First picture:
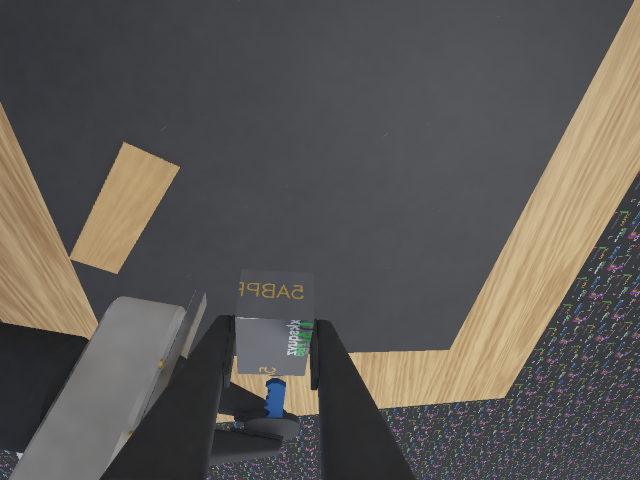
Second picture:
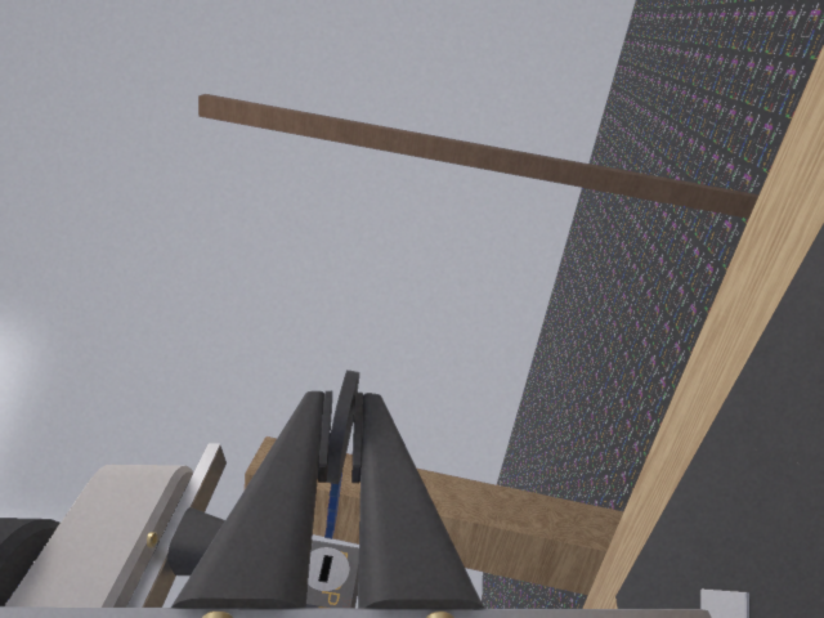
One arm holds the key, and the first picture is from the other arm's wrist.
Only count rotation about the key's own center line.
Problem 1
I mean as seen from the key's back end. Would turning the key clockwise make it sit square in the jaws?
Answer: No
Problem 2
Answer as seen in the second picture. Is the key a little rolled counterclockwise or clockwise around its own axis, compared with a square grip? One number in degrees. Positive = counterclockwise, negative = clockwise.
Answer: -8
